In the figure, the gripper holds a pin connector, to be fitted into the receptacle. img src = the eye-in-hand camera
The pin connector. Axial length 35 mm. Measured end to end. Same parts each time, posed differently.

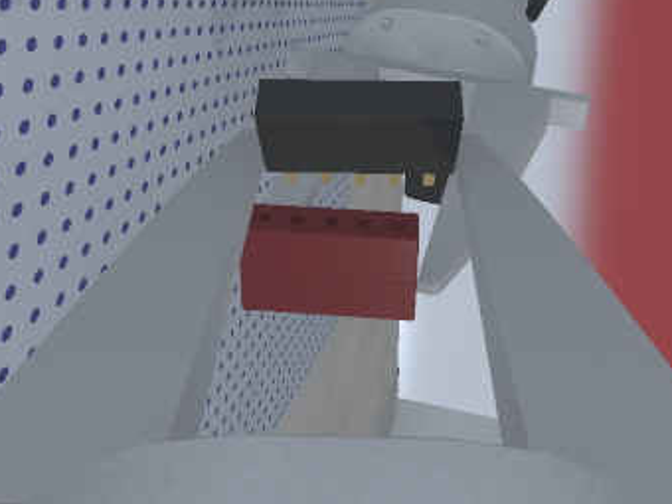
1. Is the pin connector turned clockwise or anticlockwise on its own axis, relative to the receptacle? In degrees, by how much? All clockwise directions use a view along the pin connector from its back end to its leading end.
anticlockwise, 3.2 deg

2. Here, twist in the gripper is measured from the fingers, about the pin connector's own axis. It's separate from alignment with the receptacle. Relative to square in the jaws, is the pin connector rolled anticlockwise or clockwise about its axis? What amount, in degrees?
anticlockwise, 0.2 deg

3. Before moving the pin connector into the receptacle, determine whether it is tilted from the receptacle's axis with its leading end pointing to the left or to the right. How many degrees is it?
right, 1.7 deg

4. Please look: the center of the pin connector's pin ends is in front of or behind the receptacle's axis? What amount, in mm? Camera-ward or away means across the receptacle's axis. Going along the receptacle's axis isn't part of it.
behind, 2.4 mm

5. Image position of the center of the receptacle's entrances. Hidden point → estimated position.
(330, 220)

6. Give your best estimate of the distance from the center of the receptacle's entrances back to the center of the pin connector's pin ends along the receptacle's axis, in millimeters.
9.6 mm

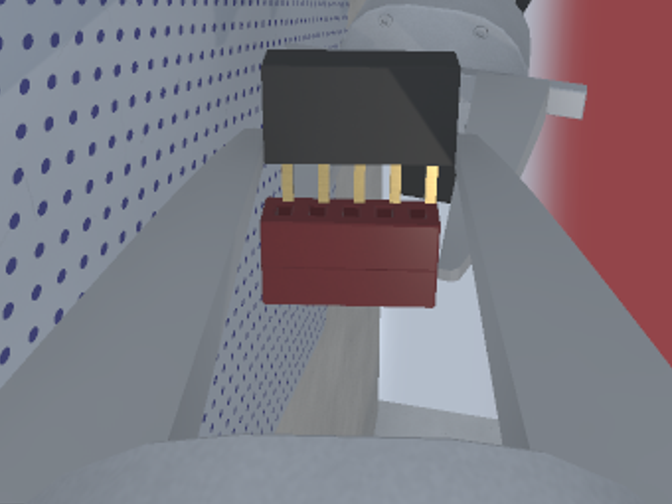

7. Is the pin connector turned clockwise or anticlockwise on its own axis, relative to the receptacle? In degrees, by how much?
anticlockwise, 0.7 deg

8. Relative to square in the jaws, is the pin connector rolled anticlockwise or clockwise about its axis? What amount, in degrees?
anticlockwise, 0.7 deg

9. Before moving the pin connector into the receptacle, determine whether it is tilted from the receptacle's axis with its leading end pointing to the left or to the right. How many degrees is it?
right, 0.4 deg

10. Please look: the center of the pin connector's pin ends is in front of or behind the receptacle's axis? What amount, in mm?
in front, 6.7 mm

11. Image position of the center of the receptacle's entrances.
(350, 210)

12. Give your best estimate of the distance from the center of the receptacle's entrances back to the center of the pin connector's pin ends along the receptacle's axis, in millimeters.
7.9 mm

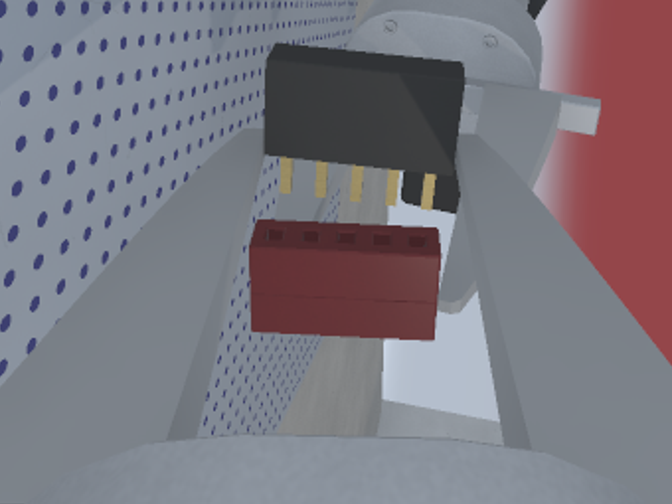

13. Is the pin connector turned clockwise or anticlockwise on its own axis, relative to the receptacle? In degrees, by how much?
clockwise, 3.4 deg

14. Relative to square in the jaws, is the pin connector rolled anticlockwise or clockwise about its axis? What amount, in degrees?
clockwise, 4.7 deg

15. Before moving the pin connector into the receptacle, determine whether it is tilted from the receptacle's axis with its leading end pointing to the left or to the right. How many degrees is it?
left, 2.2 deg

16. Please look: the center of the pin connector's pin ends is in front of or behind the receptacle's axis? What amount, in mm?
behind, 4.4 mm

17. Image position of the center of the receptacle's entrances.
(346, 236)

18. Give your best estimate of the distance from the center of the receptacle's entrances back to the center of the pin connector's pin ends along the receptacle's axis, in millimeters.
7.0 mm

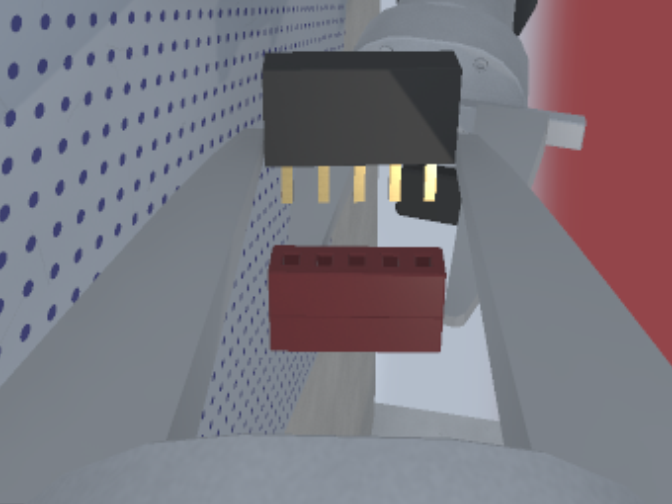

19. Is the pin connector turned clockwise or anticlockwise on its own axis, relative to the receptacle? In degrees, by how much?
anticlockwise, 3.6 deg

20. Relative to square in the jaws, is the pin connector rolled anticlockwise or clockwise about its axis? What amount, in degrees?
anticlockwise, 4.4 deg

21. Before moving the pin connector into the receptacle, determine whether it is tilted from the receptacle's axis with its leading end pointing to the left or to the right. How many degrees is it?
left, 0.1 deg

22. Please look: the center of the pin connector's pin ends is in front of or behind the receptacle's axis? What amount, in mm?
in front, 4.1 mm

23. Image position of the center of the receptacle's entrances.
(357, 259)

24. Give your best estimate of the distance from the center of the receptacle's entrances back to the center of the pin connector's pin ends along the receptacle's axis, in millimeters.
20.2 mm

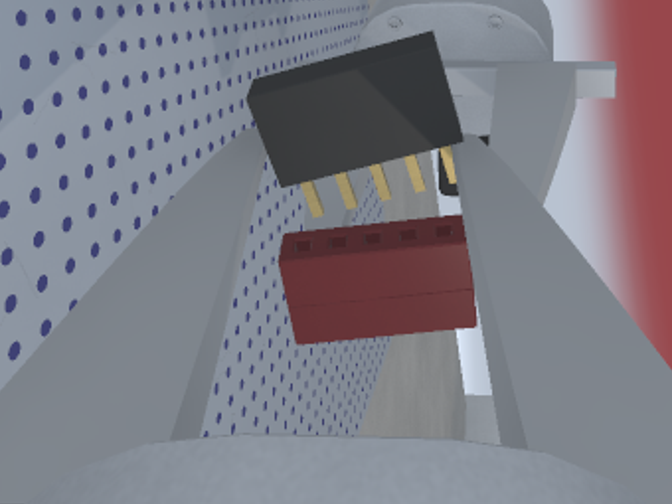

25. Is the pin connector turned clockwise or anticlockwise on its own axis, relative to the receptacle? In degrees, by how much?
0.0 deg

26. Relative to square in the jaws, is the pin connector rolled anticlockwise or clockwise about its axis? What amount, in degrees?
0.0 deg

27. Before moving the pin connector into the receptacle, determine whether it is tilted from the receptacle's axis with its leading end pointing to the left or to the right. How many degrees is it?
right, 9.0 deg

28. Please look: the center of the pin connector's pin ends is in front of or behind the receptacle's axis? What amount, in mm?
behind, 3.6 mm

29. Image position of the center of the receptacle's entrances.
(372, 237)

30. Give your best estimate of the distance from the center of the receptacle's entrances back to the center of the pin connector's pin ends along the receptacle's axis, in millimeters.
7.3 mm

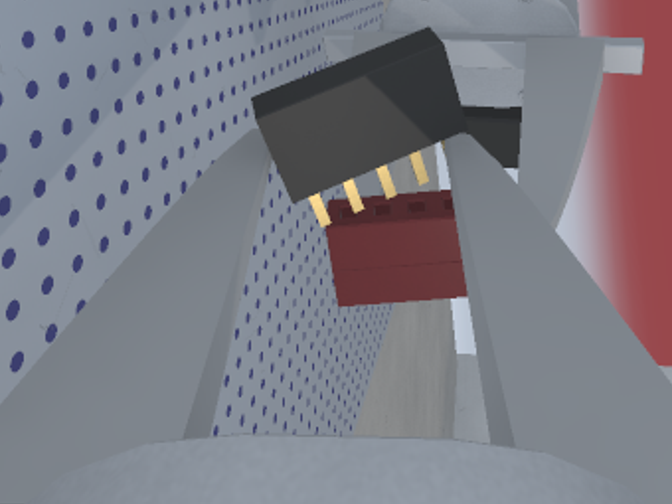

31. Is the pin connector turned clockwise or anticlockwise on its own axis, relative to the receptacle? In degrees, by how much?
anticlockwise, 15.0 deg

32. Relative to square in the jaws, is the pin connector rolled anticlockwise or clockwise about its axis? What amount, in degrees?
anticlockwise, 16.1 deg

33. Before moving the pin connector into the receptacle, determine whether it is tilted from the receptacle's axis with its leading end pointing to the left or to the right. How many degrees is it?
right, 10.3 deg

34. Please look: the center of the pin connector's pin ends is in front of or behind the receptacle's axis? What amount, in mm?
behind, 0.3 mm

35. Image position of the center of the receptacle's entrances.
(416, 205)

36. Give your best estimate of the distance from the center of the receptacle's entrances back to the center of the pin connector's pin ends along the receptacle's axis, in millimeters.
3.7 mm

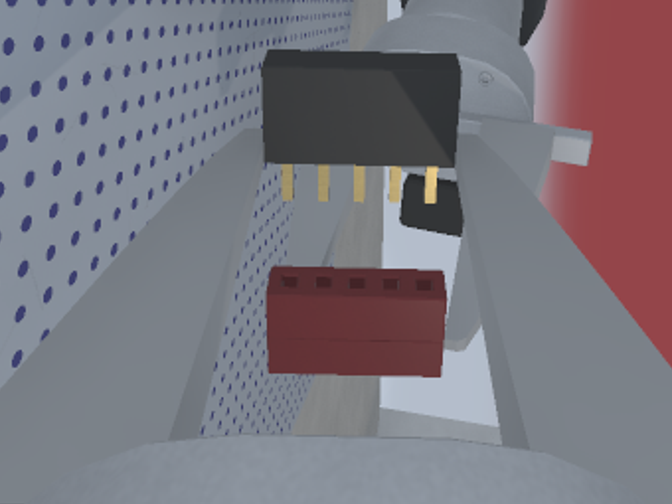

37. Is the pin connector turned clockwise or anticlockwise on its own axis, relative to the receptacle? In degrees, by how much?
0.0 deg

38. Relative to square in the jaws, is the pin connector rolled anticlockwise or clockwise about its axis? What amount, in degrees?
0.0 deg

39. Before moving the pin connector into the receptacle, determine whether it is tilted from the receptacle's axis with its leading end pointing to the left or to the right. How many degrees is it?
0.0 deg

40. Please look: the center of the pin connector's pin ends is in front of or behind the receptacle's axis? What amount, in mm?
0.0 mm

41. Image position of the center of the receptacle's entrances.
(356, 281)

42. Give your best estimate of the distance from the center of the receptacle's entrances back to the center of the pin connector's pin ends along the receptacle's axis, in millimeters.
23.3 mm
